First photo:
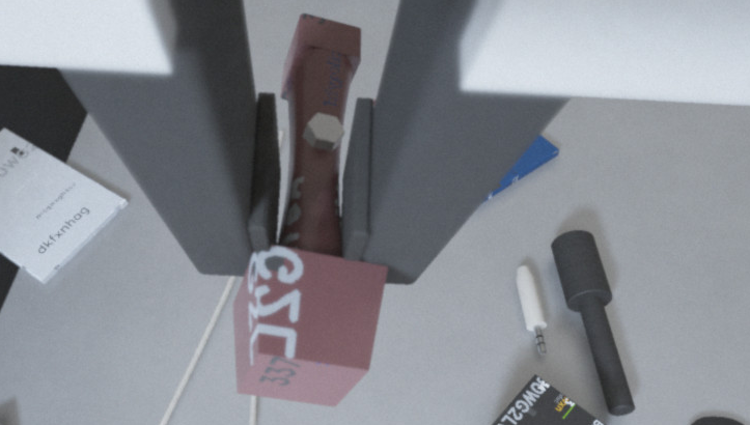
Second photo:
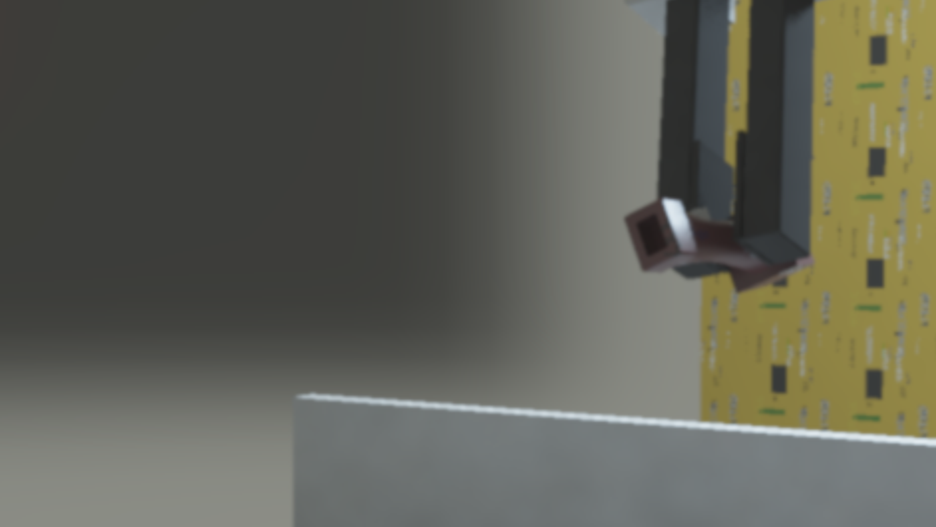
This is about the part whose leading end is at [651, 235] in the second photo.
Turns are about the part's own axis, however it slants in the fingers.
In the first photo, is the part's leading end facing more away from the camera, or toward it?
Away
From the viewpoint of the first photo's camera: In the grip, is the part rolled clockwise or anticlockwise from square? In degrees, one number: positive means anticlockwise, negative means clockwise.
-14
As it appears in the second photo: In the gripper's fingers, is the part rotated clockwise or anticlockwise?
Anticlockwise
